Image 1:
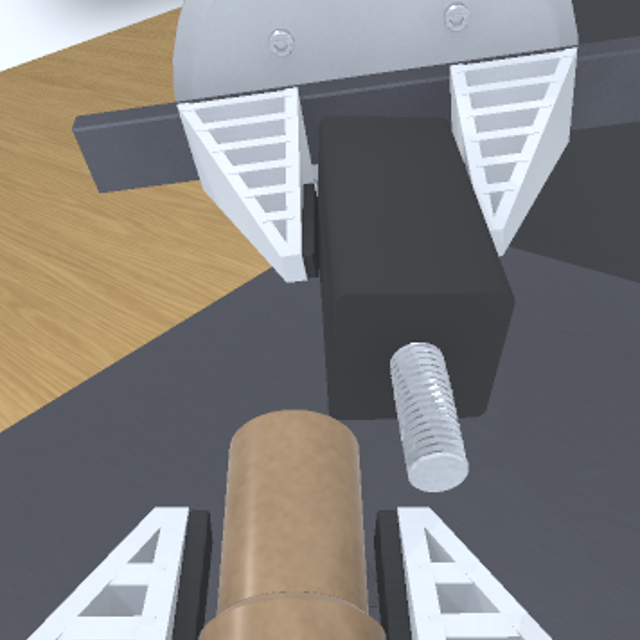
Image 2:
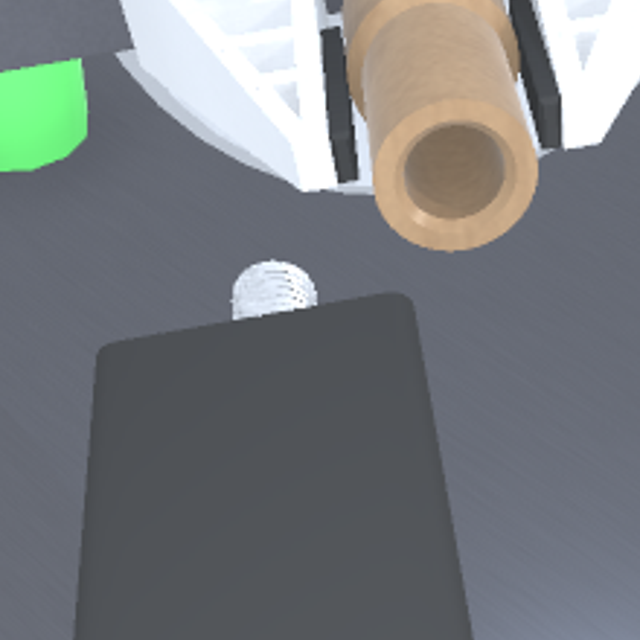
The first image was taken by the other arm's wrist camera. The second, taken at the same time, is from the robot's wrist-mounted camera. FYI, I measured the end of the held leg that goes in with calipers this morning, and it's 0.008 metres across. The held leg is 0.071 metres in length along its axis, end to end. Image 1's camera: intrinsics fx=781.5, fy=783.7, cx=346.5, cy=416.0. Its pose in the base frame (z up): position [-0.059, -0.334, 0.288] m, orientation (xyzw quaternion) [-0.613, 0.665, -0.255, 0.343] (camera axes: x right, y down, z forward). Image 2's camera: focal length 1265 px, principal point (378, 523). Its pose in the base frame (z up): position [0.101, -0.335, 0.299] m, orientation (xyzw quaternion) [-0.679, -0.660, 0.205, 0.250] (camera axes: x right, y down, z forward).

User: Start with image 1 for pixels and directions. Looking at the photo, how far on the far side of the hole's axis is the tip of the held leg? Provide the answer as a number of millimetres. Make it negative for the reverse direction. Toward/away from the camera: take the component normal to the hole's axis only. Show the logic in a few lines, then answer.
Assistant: Image 1: leading end at (438, 474), hole at (294, 452)
Image 2: leading end at (273, 295), hole at (455, 178)
Let g be the gap along the axis, d the offset away from image 1's camera, and s the offset to the right in image 1
s ≈ 17.2 mm
In image 1 it looks -2.7 mm out along the axis: 0.78 g - 0.62 d + 0.07 s = -2.7
In image 2 it looks 6.5 mm out along the axis: 0.48 g + 0.86 d - 0.17 s = 6.5
Solving: g = 2.6 mm, d = 9.5 mm
So: 9.5

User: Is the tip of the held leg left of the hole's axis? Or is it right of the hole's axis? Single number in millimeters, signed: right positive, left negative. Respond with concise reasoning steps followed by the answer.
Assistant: Leading end at (438, 474), hole at (294, 452)
Gap along the axis ≈ 2.5 mm
Pushed straight in, it lands at (441, 490)
Its miss has a component of 143.2 px right
Scale that way ≈ 8.34 px/mm
Offset = 143.2 / 8.34 = 17.2 mm
So: 17.2

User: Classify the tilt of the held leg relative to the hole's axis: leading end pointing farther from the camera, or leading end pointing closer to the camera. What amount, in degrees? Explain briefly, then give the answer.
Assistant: Leading end at (438, 474)
50 mm back along its center line: (393, 242)
If it were straight, that would be at (404, 235)
The difference has a component of 5.9 px farther from the camera
At about 4.89 px/mm, that's 5.9 / 4.89 = 1.2 mm
Its tail end leans asin(1.2 / 50) = 1° that way, so its leading end points closer to the camera
So: 1° closer

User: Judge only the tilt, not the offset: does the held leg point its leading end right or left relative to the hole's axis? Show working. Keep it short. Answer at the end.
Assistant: Leading end at (438, 474)
50 mm back along its center line: (393, 242)
If it were straight, that would be at (404, 235)
The difference has a component of 11.9 px left
At about 5.93 px/mm, that's 11.9 / 5.93 = 2.0 mm
Its tail end leans asin(2.0 / 50) = 2° that way, so its leading end points right
So: Right
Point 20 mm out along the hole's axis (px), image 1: (295, 333)
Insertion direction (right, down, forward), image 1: [0.04, 0.76, -0.65]
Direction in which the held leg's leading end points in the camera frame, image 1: [0.08, 0.74, -0.67]
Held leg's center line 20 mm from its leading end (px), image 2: (282, 433)
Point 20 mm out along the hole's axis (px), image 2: (480, 301)
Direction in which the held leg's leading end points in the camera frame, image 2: [-0.09, -0.70, 0.71]
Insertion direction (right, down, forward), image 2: [-0.05, -0.68, 0.73]
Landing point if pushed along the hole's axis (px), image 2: (273, 280)
